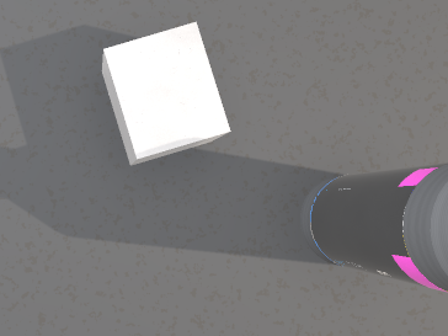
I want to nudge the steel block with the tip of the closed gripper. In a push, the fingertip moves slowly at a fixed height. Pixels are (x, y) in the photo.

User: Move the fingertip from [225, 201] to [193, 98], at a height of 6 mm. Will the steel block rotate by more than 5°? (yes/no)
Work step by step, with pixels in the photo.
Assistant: In the photo, it goes mostly up.
The center of mass is at [161, 98]. Projected to the push's height, it's at [157, 104].
The push's line passes right of the center of mass.
Pushing up, right of the center of mass, turns it counterclockwise.
Answer: yes
